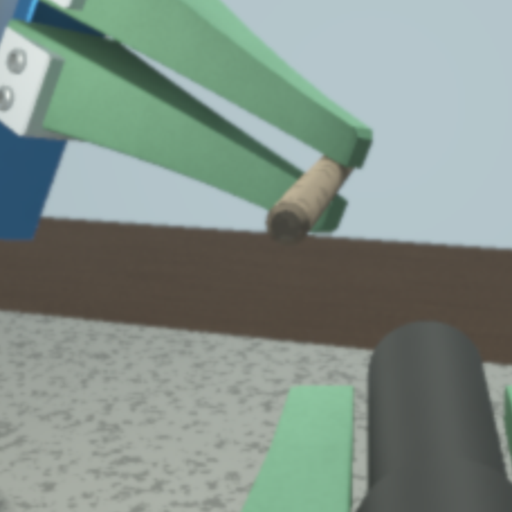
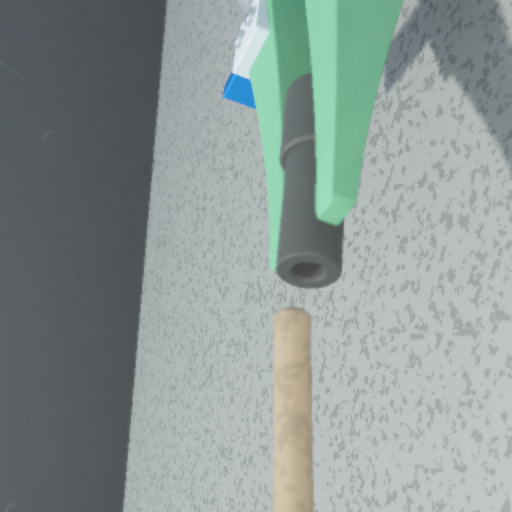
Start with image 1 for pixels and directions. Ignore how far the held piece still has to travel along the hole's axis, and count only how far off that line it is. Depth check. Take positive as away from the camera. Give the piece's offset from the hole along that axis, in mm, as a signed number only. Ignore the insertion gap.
-9.2

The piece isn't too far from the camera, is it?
No, it isn't.

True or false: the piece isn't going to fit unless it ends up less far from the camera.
False

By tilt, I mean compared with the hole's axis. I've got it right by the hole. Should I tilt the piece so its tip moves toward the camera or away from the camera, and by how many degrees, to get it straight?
Tip away from the camera, 8°

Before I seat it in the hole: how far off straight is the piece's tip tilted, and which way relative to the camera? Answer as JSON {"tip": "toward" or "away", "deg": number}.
{"tip": "toward", "deg": 8}

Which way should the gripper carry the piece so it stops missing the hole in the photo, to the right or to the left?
It should carry it to the right.

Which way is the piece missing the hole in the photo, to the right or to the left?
It's missing it to the left.

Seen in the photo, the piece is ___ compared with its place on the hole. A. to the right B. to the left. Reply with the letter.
B

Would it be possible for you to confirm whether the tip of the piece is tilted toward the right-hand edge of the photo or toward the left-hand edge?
It is tilted toward the left-hand edge.

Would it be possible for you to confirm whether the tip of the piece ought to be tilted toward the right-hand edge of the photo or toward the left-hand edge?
It ought to be tilted toward the right-hand edge.
